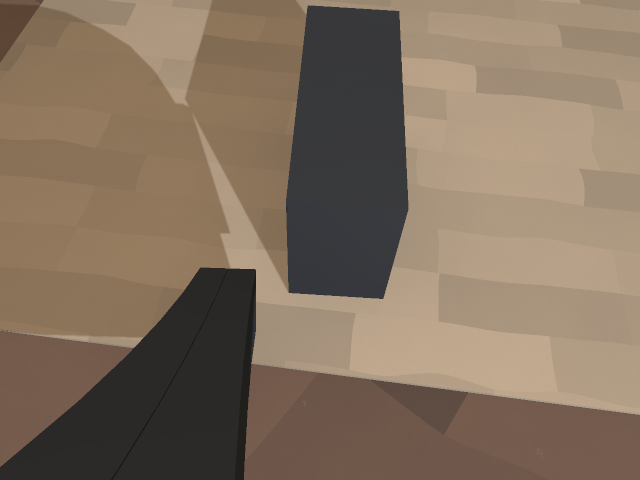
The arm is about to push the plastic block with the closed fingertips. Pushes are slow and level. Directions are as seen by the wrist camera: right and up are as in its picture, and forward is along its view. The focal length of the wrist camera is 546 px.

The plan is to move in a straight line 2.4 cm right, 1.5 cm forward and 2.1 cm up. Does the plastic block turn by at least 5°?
Yes.
